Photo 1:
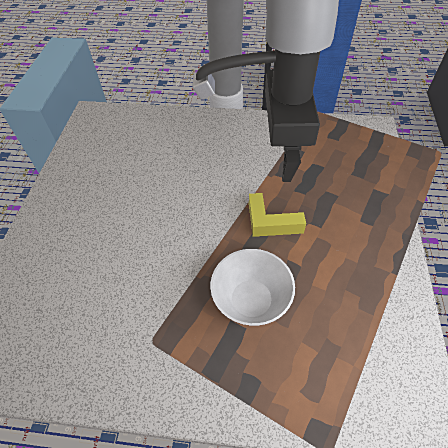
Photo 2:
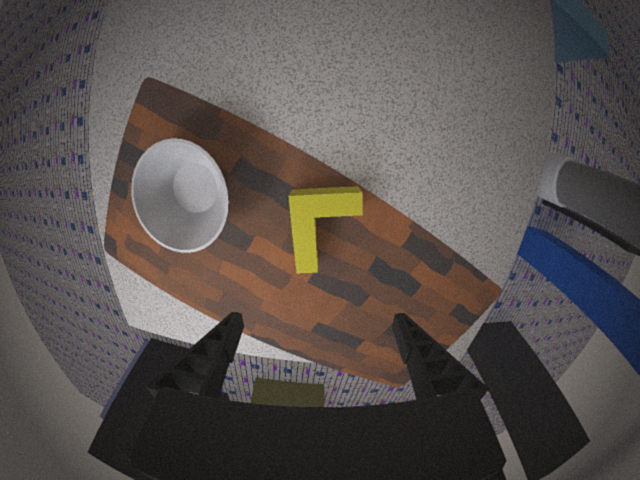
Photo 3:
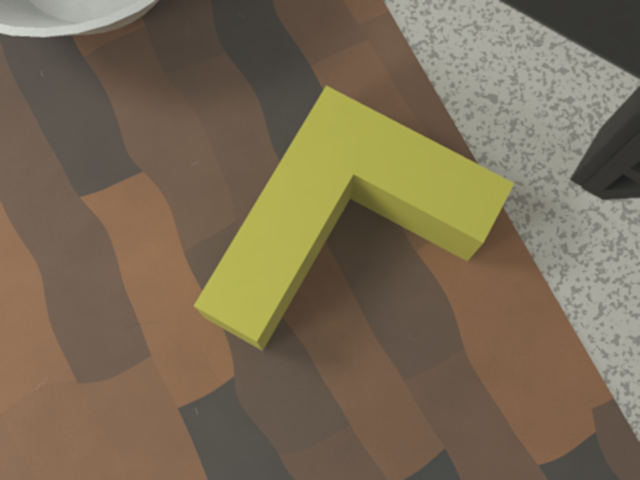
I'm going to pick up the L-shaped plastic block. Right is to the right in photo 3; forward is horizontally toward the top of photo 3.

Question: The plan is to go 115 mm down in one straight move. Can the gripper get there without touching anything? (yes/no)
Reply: yes
